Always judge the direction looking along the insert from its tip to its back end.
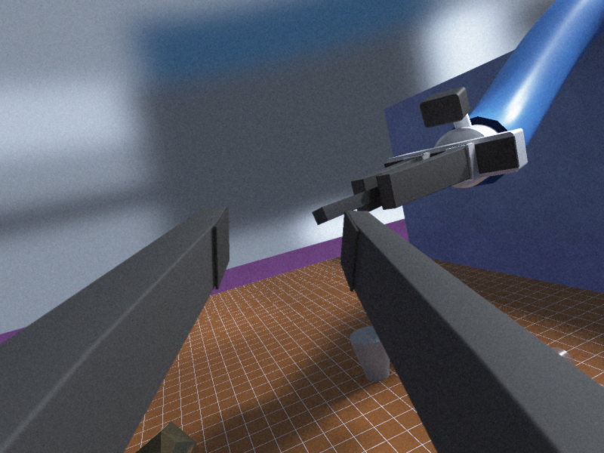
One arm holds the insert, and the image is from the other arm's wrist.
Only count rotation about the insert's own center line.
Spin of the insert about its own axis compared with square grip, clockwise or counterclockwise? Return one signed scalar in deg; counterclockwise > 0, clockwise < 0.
15
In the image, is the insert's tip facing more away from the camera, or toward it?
toward
